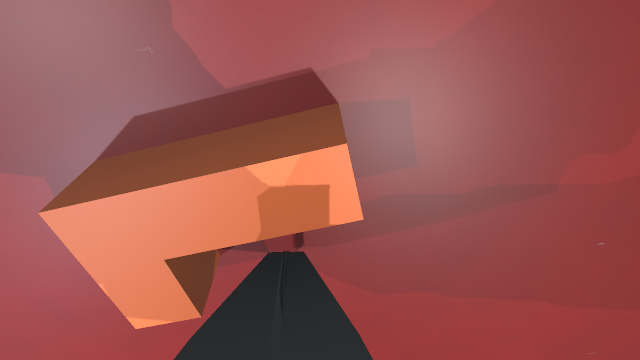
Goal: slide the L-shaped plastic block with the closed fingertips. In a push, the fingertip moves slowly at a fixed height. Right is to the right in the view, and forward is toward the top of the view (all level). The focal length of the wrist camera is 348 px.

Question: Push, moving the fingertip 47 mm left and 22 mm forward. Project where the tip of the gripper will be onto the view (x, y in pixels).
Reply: (136, 217)

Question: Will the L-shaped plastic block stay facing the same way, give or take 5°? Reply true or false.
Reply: false

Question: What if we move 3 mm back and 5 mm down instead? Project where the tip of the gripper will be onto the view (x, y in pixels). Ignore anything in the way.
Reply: (288, 260)

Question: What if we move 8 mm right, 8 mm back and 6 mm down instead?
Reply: (311, 268)

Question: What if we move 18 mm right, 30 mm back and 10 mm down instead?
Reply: (335, 296)
